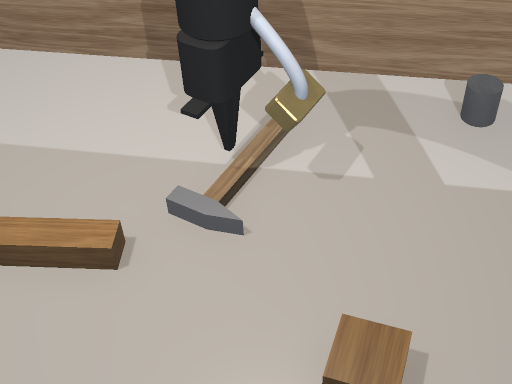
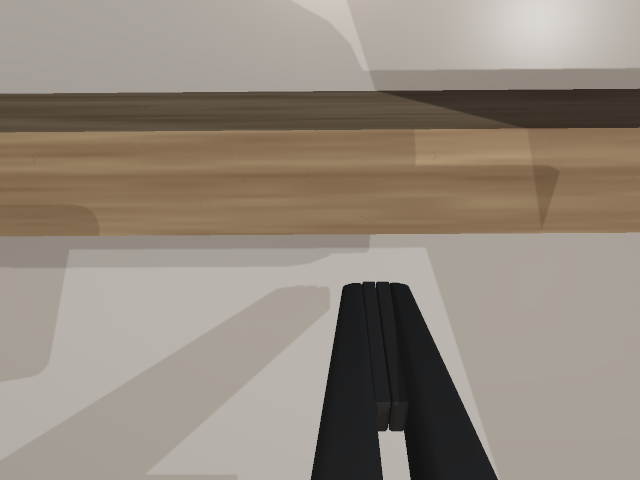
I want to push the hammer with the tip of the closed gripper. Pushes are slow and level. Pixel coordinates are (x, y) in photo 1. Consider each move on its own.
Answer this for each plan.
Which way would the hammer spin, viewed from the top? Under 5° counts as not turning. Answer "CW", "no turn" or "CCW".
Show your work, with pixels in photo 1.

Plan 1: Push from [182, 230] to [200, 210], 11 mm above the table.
Center of mass: [207, 203]
The line of the push goes through the center of mass.
That leaves almost no lever to turn it.
Answer: no turn

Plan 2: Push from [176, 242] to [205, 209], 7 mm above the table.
Center of mass: [207, 203]
Looking along the push, its line passes 1 mm right of the center of mass.
That leaves almost no lever to turn it.
Answer: no turn
